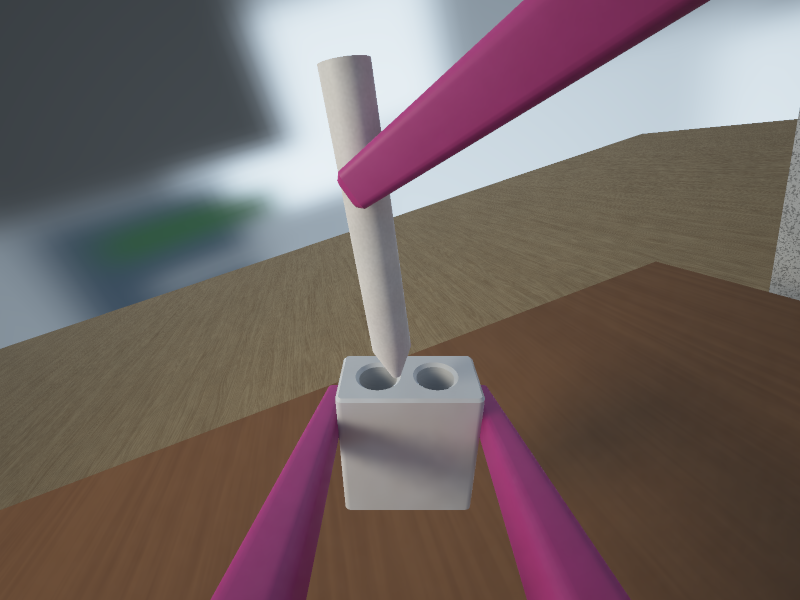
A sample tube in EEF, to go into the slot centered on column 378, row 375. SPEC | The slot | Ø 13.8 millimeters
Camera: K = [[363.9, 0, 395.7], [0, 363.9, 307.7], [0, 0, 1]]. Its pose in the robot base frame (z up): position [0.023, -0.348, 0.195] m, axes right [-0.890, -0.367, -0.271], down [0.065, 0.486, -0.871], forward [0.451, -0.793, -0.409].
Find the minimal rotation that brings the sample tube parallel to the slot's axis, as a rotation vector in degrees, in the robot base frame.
[3, -7, 0]

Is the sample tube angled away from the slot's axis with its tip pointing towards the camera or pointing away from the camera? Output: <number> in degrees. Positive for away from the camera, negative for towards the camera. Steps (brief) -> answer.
Tip at (396, 374)
50 mm back along its center line: (370, 222)
If it were straight, that would be at (396, 221)
The difference has a component of 0.5 px away from the camera
At about 0.9 px/mm, that's 0.5 / 0.9 = 0.6 mm
Its rear end leans asin(0.6 / 50) = 1° that way, so its tip points towards the camera
So: -1

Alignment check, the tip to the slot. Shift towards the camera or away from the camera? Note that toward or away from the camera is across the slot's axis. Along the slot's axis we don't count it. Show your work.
Tip at (396, 374), slot at (378, 375)
Gap along the axis ≈ 7.7 mm
Pushed straight in, it lands at (396, 393)
Its miss has a component of 18.4 px towards the camera
Scale that way ≈ 1.84 px/mm
Offset = 18.4 / 1.84 = 10.0 mm
So: Away

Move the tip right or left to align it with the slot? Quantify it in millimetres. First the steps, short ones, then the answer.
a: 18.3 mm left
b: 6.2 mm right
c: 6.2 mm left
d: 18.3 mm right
Tip at (396, 374), slot at (378, 375)
Gap along the axis ≈ 7.7 mm
Pushed straight in, it lands at (396, 393)
Its miss has a component of 17.9 px right
Scale that way ≈ 2.89 px/mm
Offset = 17.9 / 2.89 = 6.2 mm
So: c

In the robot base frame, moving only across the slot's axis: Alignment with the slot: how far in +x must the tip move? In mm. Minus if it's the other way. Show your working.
Move right ≈ -6.2 mm, along [-0.88, -0.40, -0.27]
Move away from the camera ≈ 10.0 mm, along [0.40, -0.91, 0.04]
x: -6.2 × -0.88 + 10.0 × 0.4 = 9.5 mm
So: 9.5

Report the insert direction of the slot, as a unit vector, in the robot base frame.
[0.26, 0.08, -0.96]
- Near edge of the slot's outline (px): (378, 387)
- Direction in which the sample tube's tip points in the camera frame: [0.13, 0.89, 0.44]
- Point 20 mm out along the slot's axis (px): (376, 327)
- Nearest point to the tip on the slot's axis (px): (377, 357)
